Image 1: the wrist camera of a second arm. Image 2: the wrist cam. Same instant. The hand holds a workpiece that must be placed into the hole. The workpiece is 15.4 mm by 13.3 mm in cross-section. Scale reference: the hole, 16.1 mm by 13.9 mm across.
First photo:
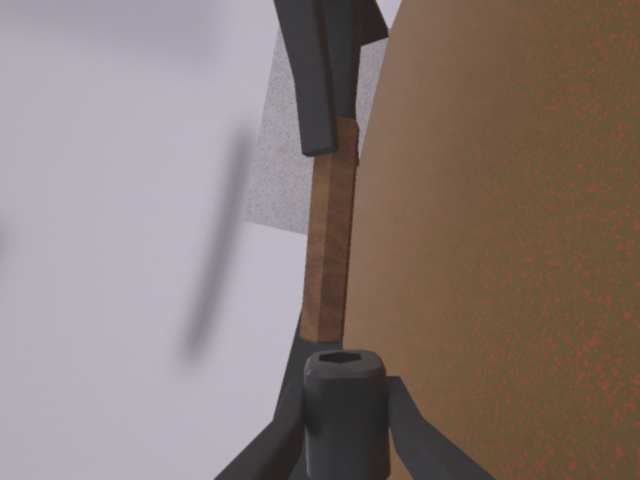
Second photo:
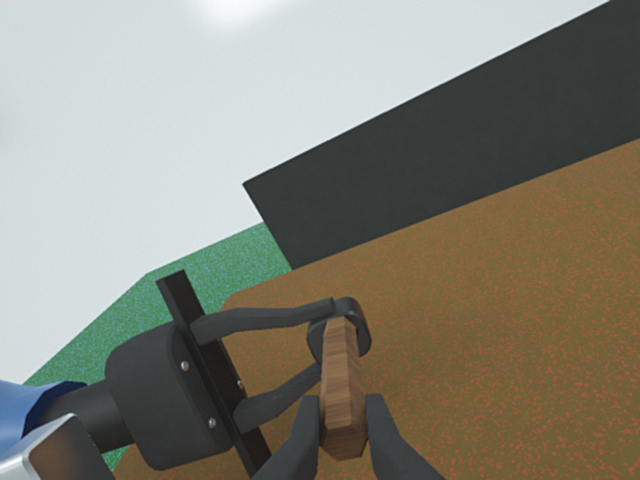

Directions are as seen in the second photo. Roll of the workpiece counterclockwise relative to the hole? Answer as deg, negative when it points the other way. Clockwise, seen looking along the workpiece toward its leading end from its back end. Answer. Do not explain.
-9
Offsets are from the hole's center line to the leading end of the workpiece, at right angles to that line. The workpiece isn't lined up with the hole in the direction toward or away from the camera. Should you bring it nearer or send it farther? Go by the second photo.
Farther
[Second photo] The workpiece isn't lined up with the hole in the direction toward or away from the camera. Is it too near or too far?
Too near
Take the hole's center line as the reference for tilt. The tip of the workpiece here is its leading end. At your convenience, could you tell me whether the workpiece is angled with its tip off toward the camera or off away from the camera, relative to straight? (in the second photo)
Toward
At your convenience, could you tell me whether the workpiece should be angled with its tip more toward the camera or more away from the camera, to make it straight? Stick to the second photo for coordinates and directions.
Away
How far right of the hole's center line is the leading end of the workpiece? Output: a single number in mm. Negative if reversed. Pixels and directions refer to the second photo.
-1.9
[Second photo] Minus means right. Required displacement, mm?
-1.9 mm
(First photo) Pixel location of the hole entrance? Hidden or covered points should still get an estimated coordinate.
[340, 357]
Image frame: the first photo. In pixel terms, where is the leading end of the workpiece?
[321, 339]
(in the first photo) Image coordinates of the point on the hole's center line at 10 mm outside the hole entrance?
[338, 326]
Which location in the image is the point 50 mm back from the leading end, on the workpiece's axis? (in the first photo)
[333, 189]
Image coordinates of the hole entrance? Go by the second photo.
[343, 336]
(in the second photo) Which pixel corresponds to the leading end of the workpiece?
[339, 329]
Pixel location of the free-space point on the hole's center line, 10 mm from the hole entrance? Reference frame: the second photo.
[344, 343]
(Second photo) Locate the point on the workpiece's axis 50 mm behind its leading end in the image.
[341, 395]
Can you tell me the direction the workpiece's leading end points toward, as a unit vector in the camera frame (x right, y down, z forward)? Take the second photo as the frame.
[0.03, -0.22, 0.97]
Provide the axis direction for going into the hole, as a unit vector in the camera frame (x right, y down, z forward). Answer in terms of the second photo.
[0.03, -0.09, 0.99]
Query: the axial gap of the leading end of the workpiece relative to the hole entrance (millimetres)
5.9 mm
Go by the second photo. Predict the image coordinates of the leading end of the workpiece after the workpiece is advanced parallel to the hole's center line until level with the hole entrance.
[339, 325]
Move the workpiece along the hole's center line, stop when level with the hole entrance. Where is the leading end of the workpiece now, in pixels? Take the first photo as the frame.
[322, 357]
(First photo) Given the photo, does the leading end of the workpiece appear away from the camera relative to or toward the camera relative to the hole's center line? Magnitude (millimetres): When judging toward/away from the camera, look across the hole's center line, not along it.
Away, 0.2 mm
